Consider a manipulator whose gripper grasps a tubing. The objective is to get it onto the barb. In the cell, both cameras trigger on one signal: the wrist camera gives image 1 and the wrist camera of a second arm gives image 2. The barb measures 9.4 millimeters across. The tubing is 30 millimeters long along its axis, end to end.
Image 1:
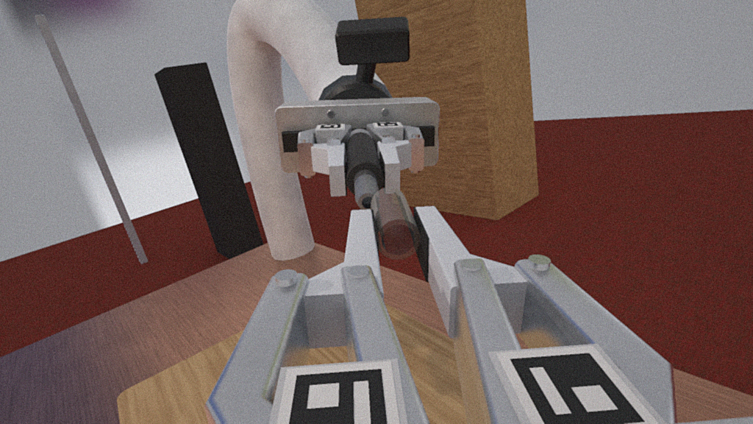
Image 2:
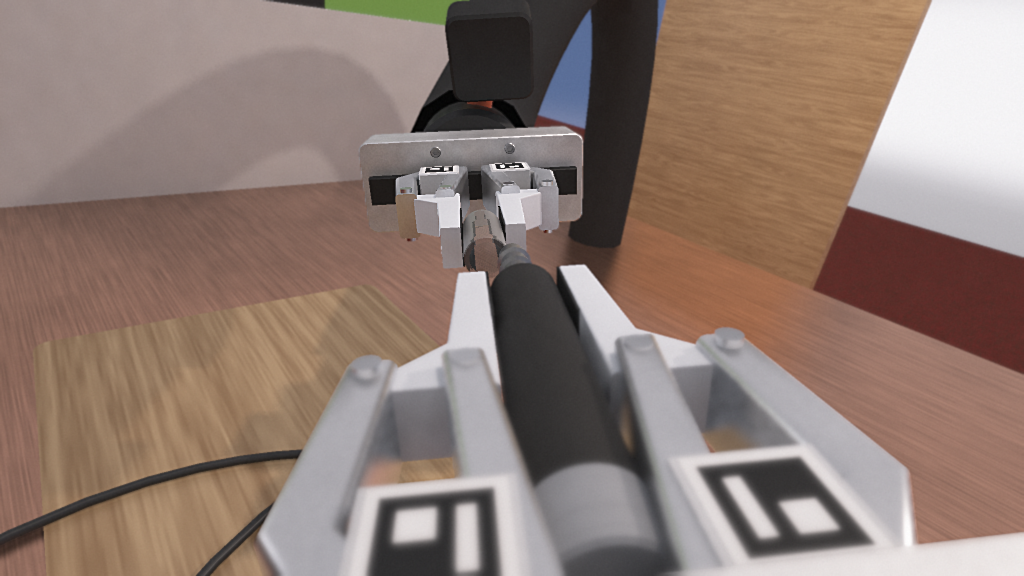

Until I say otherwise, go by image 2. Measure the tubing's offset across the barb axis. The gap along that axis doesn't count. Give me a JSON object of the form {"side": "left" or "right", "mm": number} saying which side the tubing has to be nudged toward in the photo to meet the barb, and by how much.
{"side": "right", "mm": 7}
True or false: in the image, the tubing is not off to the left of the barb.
False
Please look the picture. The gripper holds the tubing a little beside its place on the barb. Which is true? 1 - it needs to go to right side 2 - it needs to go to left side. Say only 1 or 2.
1
